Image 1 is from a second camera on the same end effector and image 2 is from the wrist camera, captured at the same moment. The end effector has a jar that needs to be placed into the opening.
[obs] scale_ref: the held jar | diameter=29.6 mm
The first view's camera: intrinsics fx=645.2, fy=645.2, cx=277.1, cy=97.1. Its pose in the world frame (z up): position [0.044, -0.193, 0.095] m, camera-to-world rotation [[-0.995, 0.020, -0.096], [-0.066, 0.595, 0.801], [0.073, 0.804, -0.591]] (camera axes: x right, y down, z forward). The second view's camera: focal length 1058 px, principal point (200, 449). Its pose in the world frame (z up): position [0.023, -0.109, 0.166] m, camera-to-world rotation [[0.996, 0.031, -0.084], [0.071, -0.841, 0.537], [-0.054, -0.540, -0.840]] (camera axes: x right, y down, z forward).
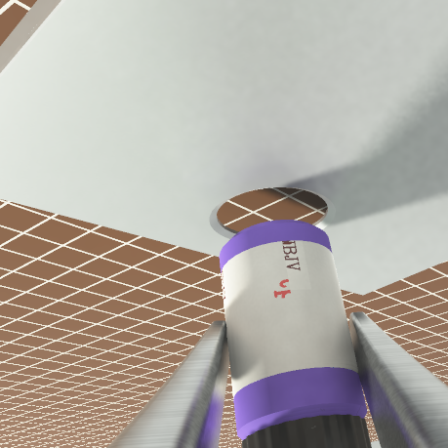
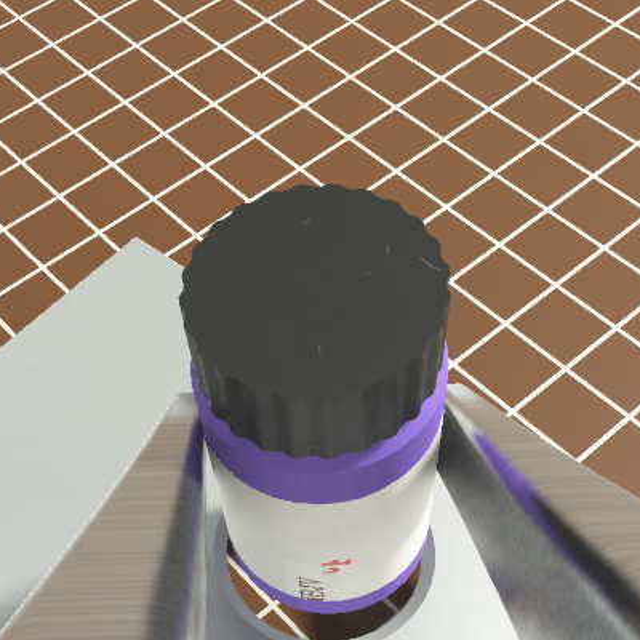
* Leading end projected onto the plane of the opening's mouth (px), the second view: (325, 549)
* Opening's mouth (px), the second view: (323, 548)
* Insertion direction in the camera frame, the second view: [0.05, 0.54, 0.84]
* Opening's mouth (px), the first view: (272, 217)
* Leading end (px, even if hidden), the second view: (327, 526)

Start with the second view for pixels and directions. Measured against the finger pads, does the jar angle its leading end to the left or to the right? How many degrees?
Right, 5°

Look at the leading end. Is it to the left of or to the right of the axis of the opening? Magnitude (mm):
Right, 0.3 mm
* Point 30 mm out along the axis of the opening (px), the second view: (333, 444)
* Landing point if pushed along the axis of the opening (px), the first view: (271, 217)
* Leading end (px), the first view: (273, 243)
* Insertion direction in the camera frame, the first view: [-0.07, -0.80, 0.59]
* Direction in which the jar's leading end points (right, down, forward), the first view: [-0.15, -0.76, 0.63]

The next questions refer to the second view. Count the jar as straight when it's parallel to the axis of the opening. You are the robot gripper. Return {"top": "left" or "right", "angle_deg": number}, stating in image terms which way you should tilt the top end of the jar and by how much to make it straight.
{"top": "right", "angle_deg": 4}

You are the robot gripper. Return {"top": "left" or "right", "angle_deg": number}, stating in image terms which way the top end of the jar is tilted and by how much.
{"top": "left", "angle_deg": 4}

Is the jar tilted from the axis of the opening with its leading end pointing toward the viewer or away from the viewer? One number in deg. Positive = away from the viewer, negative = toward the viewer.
4
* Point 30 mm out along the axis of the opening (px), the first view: (281, 328)
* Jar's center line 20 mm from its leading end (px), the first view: (285, 316)

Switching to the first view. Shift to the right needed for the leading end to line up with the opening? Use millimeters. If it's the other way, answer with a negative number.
0.3

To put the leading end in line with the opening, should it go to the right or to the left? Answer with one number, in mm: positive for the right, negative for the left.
0.3
